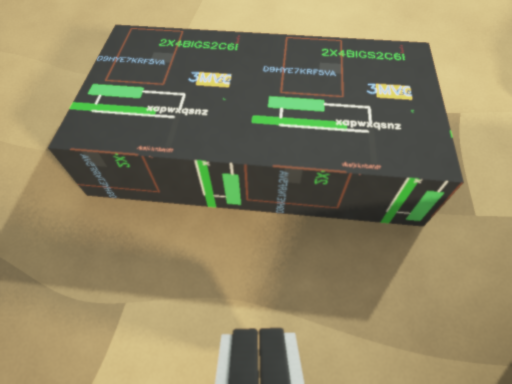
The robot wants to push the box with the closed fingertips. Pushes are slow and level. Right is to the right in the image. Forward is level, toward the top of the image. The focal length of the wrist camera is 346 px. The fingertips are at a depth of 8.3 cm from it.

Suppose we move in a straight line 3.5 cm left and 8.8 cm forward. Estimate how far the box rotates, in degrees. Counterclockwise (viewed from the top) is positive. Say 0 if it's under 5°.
-37
